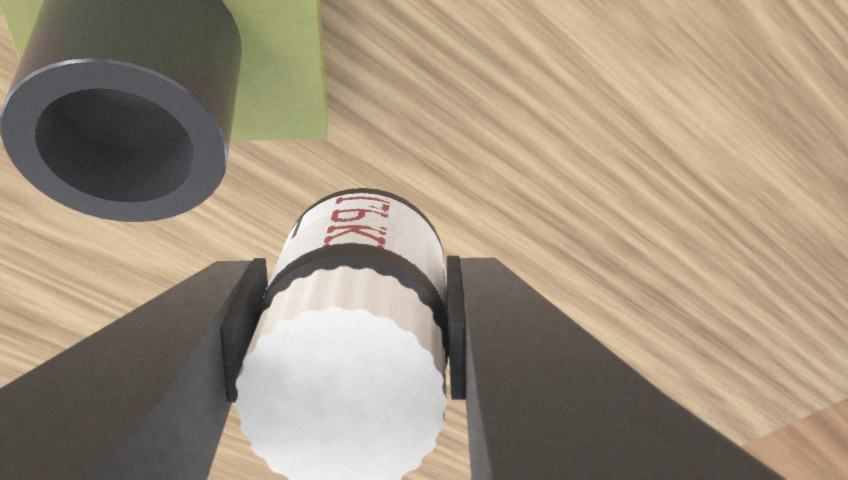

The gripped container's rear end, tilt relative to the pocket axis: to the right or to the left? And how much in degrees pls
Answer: 9° left
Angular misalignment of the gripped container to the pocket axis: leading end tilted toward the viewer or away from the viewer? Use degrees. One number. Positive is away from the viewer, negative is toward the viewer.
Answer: 27
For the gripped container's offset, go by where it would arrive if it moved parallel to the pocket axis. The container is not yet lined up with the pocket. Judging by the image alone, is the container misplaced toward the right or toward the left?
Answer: Toward the right
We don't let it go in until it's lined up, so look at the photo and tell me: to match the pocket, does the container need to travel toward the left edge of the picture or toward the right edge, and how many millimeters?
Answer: Toward the left edge, 41.5 mm
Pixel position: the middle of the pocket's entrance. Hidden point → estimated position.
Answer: (115, 148)
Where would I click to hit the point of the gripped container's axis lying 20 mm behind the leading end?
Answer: (356, 313)
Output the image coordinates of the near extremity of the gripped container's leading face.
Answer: (381, 199)
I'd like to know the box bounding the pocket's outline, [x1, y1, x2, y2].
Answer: [35, 89, 194, 202]
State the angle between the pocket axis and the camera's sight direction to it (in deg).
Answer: 45
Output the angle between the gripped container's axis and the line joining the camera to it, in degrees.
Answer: 21
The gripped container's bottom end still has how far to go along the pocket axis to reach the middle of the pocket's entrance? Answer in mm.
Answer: 24.8 mm
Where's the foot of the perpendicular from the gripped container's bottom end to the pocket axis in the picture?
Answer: (87, 259)
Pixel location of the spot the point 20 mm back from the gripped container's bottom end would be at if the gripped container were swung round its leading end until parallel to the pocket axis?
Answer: (365, 367)
